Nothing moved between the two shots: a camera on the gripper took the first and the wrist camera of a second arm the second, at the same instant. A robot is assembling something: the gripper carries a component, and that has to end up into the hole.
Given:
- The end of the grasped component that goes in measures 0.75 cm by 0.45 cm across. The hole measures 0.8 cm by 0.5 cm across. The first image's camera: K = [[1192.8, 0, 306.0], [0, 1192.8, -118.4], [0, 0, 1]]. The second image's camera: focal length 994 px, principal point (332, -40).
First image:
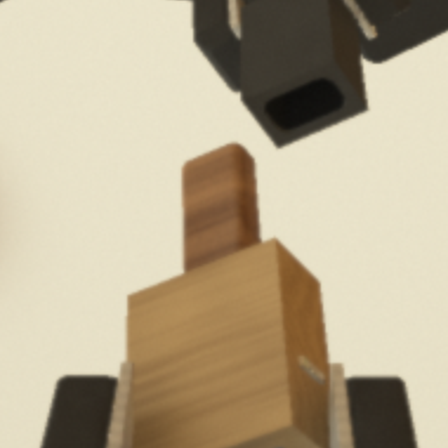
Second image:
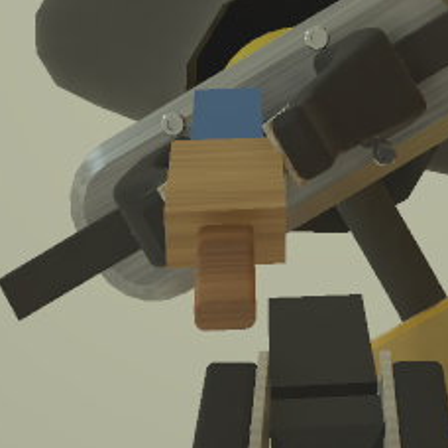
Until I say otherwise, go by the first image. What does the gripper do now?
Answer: Tilt the component's rear end 3° to the left and 7° nearer to the camera, pivoting on its tip. Shift the component 9.4 mm to the right and 5.2 mm nearer to the camera. Then slide it straight in.
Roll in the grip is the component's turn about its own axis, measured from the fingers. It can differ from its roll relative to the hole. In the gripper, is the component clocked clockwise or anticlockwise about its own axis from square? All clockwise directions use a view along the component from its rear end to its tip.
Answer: Anticlockwise
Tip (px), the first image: (218, 162)
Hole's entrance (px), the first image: (305, 106)
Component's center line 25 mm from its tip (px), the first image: (229, 388)
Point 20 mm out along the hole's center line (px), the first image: (316, 256)
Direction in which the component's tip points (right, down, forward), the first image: [-0.10, -0.63, 0.77]
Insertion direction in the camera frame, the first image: [-0.05, -0.53, 0.85]
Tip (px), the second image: (225, 315)
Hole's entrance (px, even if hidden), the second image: (315, 326)
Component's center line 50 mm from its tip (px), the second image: (227, 107)
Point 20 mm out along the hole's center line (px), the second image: (306, 240)
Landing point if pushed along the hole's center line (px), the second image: (224, 329)
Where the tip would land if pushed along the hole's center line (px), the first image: (218, 144)
